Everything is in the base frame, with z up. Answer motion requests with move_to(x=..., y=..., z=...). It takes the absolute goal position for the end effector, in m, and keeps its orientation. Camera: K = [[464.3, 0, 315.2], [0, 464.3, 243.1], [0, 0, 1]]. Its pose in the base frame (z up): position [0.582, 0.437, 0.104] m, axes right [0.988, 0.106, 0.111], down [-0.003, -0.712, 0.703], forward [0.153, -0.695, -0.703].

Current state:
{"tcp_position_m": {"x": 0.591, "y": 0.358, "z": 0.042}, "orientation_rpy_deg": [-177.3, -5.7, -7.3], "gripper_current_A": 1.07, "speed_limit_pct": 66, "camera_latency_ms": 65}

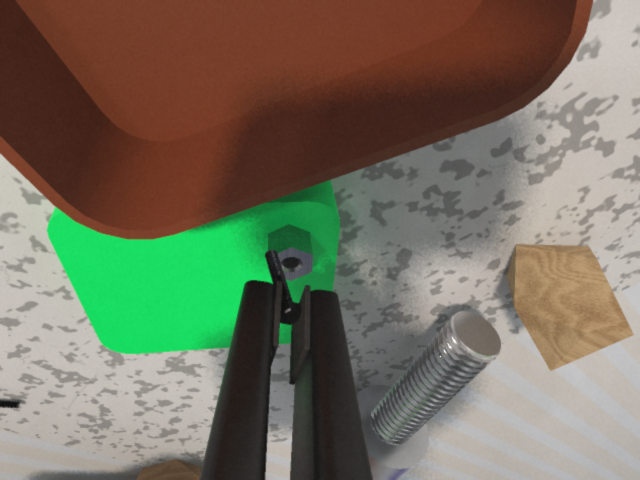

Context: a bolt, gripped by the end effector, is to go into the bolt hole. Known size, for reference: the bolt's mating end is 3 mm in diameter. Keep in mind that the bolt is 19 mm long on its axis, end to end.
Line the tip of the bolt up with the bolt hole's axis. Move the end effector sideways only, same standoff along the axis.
move_to(x=0.597, y=0.349, z=0.042)
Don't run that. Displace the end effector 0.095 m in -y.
move_to(x=0.591, y=0.263, z=0.042)
